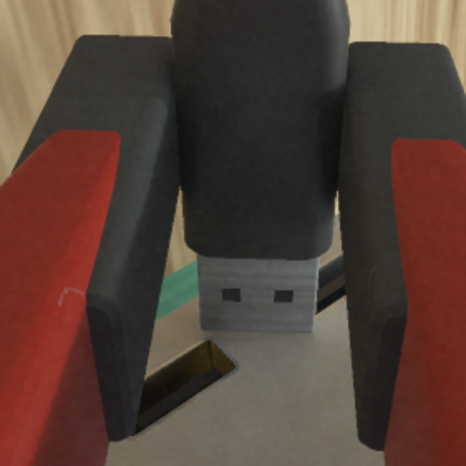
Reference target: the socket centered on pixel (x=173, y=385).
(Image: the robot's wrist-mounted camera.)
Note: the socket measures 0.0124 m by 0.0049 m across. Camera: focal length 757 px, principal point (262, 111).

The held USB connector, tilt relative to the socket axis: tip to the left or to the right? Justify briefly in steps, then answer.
Tip at (257, 316)
30 mm back along its center line: (260, 78)
If it were straight, that would be at (243, 75)
The difference has a component of 15.3 px to the right
At about 11.58 px/mm, that's 15.3 / 11.58 = 1.3 mm
Its tail end leans asin(1.3 / 30) = 2° that way, so its tip points to the left
Answer: left
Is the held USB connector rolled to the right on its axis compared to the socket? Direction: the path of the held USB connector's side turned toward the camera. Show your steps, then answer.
Across its tip, its midline runs from (202, 315) to (313, 318)
Matched to the socket, that would run from (212, 344) to (299, 291)
So it's rolled about 40° to the left
Answer: no
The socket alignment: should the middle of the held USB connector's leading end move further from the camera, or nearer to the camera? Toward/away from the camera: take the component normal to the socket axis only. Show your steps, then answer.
Tip at (257, 316), socket at (173, 385)
Gap along the axis ≈ 0.4 mm
Pushed straight in, it lands at (258, 319)
Its miss has a component of 53.6 px further from the camera
Scale that way ≈ 7.72 px/mm
Offset = 53.6 / 7.72 = 6.9 mm
Answer: nearer
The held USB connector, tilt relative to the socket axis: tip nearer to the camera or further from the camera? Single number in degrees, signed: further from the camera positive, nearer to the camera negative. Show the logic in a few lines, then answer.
If it were straight, the held USB connector would be seen about 42° from end-on
It's seen about 41° from end-on
Its tail end leans 42 - 41 = 1° nearer to the camera, so its tip points further from the camera
Answer: 1
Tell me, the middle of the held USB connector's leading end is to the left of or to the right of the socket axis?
right
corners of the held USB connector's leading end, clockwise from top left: (204, 299), (313, 302), (314, 335), (200, 331)
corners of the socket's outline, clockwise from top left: (105, 403), (209, 338), (237, 367), (131, 438)
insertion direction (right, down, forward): [0.04, 0.84, 0.54]
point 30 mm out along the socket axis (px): (134, 136)
